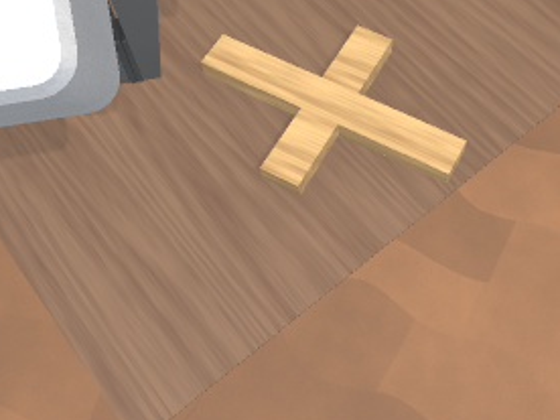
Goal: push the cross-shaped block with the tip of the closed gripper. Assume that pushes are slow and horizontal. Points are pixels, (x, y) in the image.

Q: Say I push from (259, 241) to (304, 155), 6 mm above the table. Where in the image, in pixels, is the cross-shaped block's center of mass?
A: (330, 106)

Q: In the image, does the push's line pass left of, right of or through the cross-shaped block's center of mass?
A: Through it

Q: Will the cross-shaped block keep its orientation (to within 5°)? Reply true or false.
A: true
